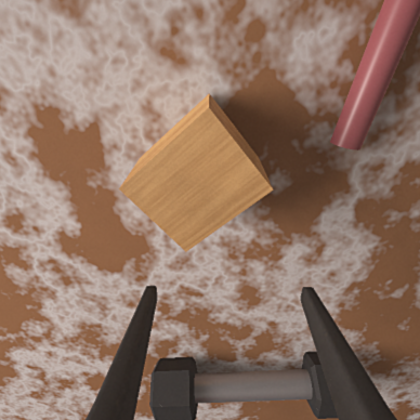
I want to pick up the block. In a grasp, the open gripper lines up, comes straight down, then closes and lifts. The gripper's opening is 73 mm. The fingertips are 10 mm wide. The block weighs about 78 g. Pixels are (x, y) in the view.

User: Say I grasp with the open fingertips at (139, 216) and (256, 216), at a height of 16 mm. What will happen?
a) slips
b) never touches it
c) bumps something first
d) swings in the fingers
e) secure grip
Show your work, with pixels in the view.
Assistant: Way in: clear.
The fingers overlap it by 34 mm from their tips.
They meet a corner or a slope.
That's too steep for friction to hold.
Answer: a
